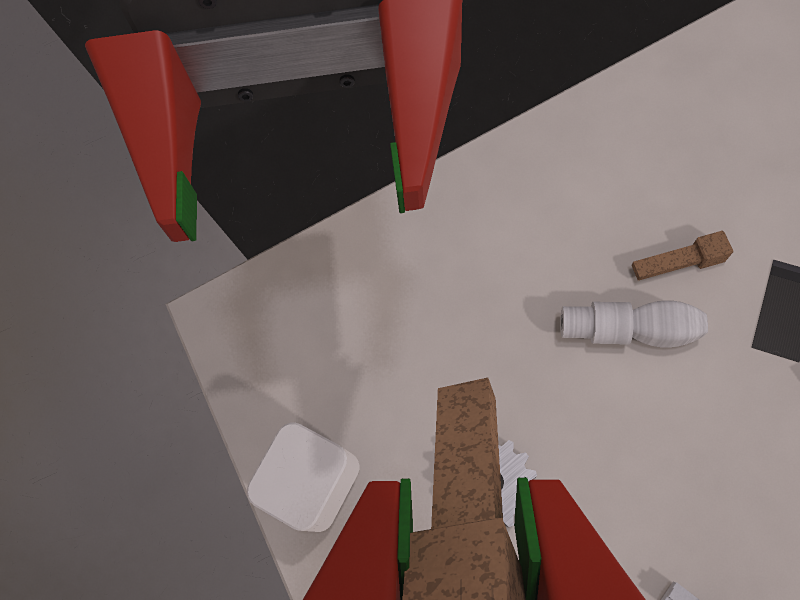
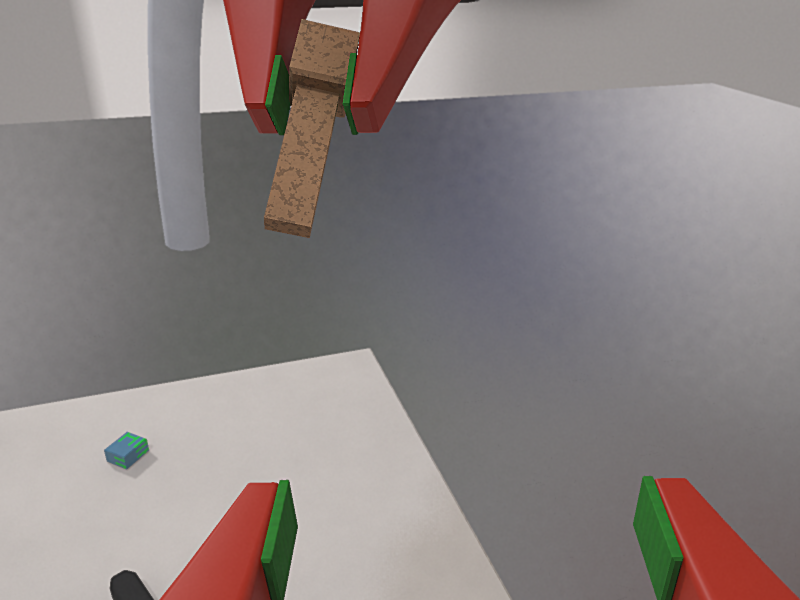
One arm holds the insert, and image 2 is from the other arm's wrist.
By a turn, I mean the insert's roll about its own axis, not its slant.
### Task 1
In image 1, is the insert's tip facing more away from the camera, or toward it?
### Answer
Away
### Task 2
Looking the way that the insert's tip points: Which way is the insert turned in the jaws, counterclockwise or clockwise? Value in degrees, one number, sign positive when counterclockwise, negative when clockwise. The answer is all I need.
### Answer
16.7
